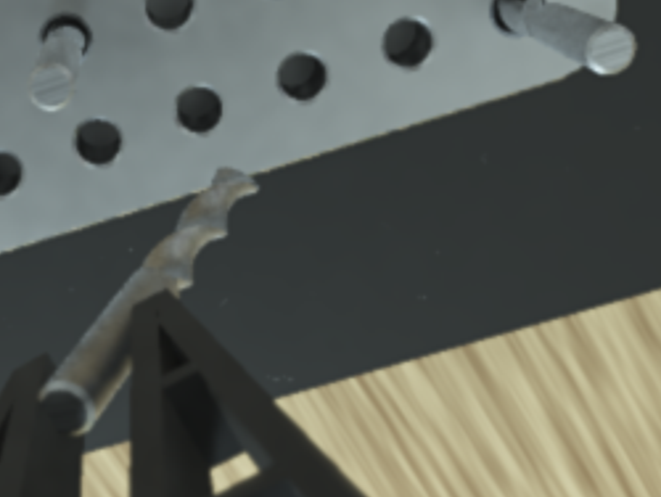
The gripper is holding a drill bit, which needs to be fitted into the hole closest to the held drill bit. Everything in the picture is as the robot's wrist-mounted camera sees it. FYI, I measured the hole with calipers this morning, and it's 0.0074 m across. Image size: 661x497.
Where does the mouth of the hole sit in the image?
(199, 110)

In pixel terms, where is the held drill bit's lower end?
(237, 180)

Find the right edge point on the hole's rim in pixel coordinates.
(222, 110)

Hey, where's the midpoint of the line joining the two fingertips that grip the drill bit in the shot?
(108, 361)

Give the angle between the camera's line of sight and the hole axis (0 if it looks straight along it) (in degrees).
10

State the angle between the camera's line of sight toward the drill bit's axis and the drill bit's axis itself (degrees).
26

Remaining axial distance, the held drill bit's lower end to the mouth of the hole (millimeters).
Unclear when looking along the axis: about 34 to 59 mm. A side view would help.

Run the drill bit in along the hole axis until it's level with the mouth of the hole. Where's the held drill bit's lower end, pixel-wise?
(218, 123)

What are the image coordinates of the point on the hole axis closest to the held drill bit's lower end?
(214, 165)

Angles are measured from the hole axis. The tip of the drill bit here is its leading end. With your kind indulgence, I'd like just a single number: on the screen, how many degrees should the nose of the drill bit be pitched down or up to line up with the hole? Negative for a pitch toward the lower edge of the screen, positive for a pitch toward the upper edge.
-9°

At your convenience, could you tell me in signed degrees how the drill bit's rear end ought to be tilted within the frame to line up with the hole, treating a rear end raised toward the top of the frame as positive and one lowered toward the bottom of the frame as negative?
+9°

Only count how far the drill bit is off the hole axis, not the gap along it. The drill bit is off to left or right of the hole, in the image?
Right

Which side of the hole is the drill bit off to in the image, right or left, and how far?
Right, 3.1 mm

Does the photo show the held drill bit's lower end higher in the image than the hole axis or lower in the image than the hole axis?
Lower

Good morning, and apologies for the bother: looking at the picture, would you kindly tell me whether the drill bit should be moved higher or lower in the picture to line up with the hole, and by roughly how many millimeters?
Higher, by 1.9 mm

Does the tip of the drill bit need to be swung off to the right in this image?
No.

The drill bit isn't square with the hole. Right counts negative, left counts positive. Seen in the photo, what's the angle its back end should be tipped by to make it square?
-19°

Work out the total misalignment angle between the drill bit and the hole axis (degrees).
21
